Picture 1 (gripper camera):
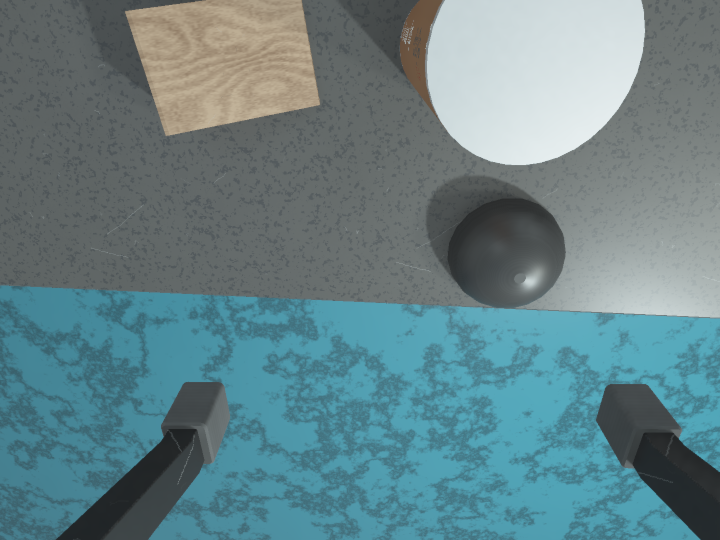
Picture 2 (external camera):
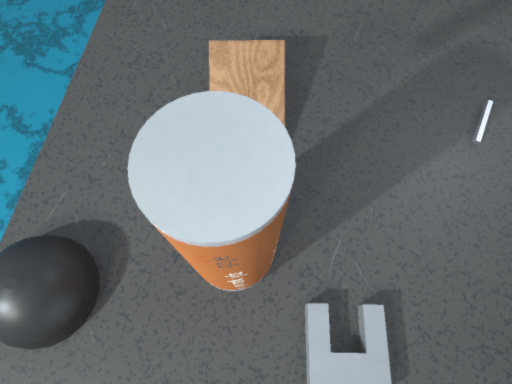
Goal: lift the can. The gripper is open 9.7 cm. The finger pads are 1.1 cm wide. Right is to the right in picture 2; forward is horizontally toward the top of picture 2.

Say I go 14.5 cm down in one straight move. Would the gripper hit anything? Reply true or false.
true
